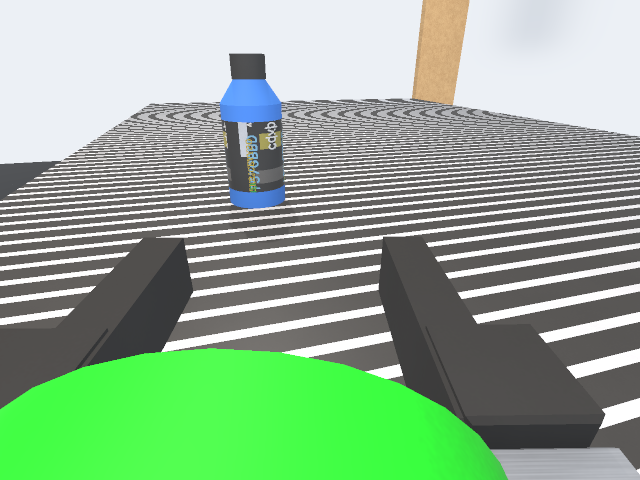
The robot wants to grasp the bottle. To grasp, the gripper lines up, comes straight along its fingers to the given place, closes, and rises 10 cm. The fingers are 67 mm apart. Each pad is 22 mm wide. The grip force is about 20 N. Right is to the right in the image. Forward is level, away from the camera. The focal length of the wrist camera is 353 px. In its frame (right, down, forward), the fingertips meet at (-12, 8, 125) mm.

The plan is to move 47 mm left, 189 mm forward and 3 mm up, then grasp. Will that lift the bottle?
No
